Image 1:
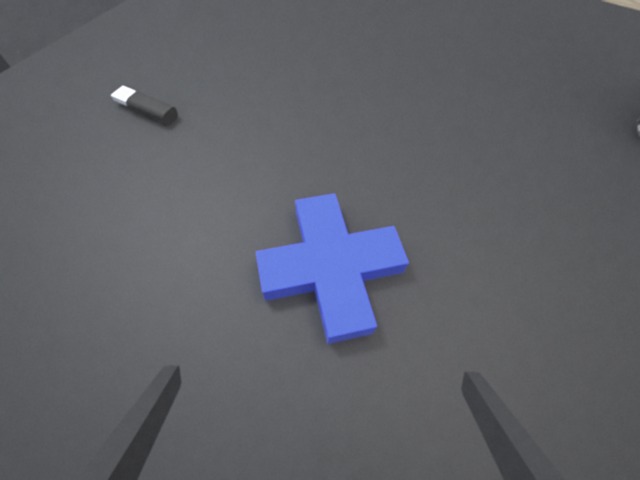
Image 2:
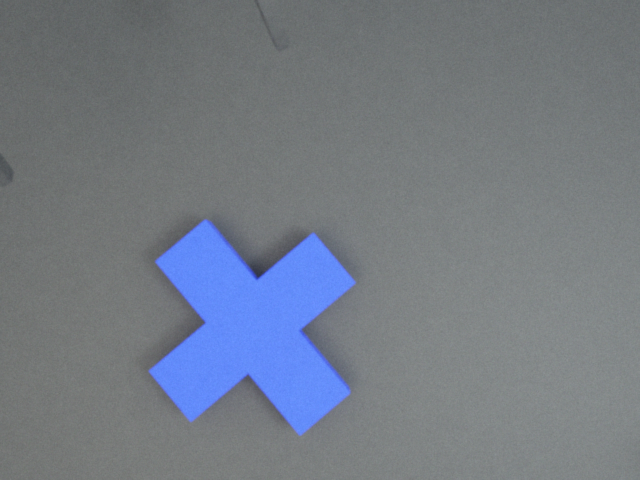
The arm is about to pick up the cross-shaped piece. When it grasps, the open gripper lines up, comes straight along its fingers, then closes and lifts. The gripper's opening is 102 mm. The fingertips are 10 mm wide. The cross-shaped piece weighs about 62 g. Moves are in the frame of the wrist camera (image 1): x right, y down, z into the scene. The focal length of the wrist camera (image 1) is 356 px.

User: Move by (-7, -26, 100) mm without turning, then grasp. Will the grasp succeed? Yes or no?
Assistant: Yes
